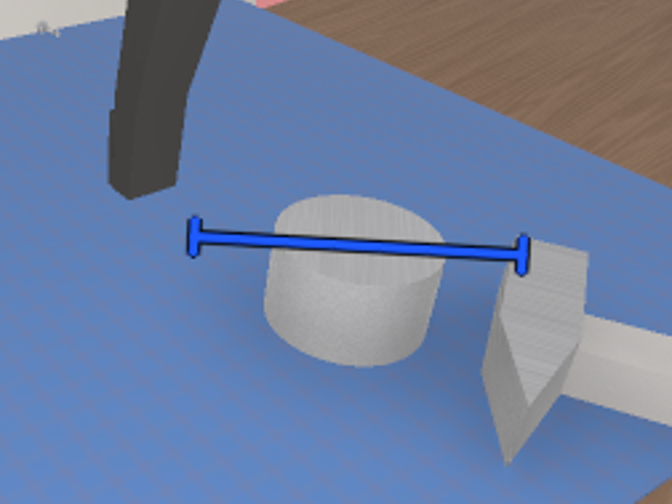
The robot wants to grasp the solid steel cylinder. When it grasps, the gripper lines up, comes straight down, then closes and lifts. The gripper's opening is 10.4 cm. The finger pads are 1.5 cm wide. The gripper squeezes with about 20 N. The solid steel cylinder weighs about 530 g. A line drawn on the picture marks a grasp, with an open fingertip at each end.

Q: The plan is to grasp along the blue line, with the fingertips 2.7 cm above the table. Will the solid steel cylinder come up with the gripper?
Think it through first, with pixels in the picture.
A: Open fingertips: [194, 236] and [522, 255]
Way in: clear.
The fingers overlap it by 0.4 cm from their tips.
Width at the pads: 5.2 cm
Once gripped, the pads press on it head-on.
Weight: about 530 g
Center of mass: [351, 276], 0.1 cm horizontally from the middle of where it's gripped
The pads can hold that.
Answer: Yes.
